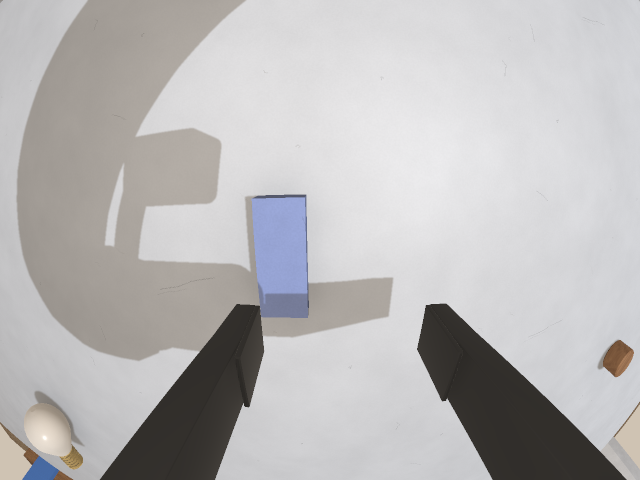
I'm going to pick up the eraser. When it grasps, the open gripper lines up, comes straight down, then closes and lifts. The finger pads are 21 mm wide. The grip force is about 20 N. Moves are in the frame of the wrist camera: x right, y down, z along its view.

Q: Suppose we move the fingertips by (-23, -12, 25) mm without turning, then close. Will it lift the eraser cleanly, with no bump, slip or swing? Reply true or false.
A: true

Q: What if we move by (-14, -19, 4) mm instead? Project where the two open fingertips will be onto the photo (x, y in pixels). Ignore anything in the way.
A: (227, 278) and (384, 280)

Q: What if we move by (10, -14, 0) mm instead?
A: (288, 294) and (446, 292)

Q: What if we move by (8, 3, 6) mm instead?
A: (285, 333) and (433, 329)

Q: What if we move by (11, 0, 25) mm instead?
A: (297, 313) and (424, 311)

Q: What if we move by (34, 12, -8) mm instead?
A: (354, 369) and (498, 353)

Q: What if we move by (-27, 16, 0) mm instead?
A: (200, 360) and (351, 368)
